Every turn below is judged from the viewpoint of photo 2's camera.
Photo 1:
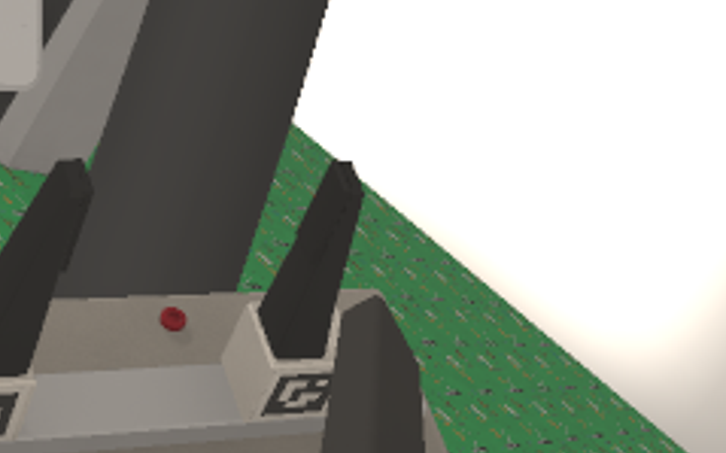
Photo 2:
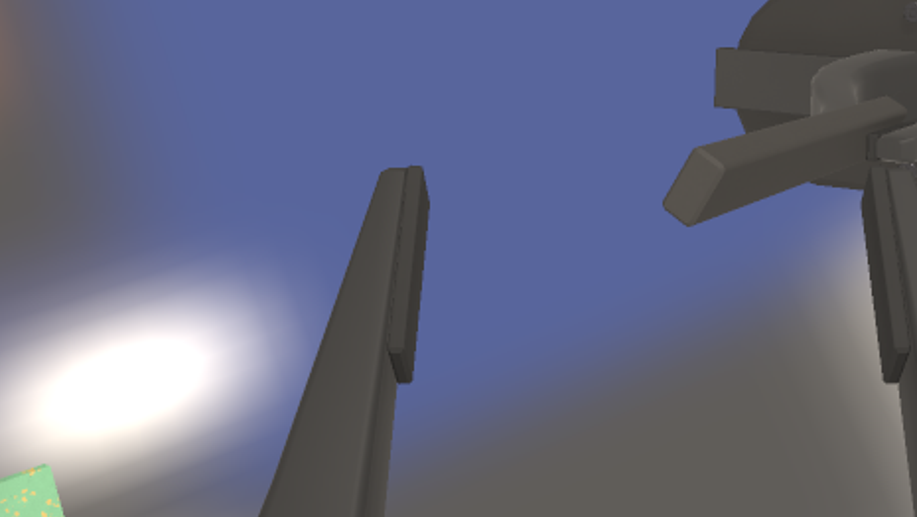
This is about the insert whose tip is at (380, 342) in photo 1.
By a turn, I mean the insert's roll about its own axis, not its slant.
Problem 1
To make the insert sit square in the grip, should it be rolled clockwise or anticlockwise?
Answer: Anticlockwise
